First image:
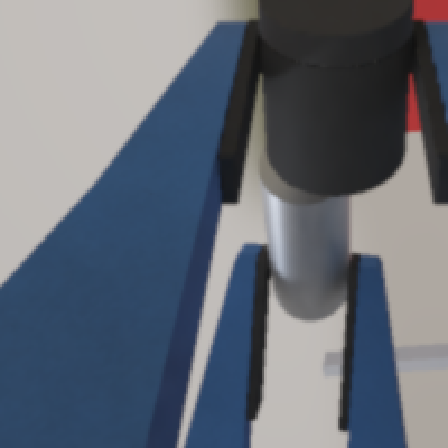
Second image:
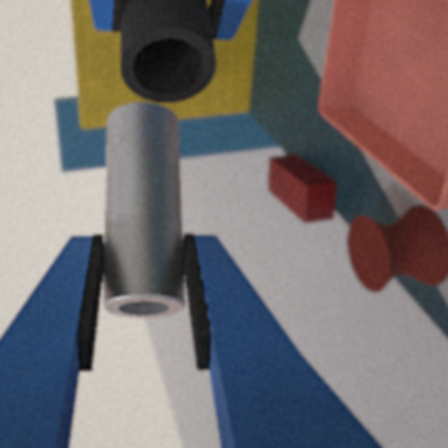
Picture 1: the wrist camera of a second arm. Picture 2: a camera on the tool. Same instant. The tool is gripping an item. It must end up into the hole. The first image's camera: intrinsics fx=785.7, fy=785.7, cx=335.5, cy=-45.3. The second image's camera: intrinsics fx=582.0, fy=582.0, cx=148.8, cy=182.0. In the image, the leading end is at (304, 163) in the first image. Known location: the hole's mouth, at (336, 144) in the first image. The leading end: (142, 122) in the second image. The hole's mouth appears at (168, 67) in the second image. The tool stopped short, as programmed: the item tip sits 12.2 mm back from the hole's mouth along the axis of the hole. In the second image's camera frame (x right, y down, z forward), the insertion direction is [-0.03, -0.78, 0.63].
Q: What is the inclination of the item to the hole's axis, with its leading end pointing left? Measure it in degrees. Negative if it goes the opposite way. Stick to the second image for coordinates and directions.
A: -1

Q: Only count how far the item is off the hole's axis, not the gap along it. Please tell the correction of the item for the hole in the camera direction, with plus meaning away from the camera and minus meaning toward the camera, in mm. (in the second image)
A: -6.9 mm

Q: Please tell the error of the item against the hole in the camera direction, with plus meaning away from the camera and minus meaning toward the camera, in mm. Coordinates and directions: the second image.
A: +6.9 mm

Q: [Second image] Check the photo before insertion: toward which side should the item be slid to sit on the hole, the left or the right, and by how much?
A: The right, 7.2 mm

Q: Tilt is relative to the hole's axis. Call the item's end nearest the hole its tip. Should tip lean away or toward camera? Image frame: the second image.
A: away

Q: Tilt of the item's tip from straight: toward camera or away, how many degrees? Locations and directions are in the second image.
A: Toward, 12°

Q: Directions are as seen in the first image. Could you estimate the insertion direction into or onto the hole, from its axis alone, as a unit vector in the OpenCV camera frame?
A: [0.00, -0.88, -0.48]

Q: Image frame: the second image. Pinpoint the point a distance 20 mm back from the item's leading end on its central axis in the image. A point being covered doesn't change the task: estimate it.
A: (143, 194)

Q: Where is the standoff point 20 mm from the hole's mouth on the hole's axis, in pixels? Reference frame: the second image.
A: (172, 124)

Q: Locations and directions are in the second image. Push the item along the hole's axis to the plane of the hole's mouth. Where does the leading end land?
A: (141, 89)

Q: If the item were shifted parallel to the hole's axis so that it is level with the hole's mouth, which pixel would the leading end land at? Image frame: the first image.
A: (303, 114)

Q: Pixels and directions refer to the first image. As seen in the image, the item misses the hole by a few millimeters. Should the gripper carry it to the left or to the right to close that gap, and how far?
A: To the right, 5.8 mm
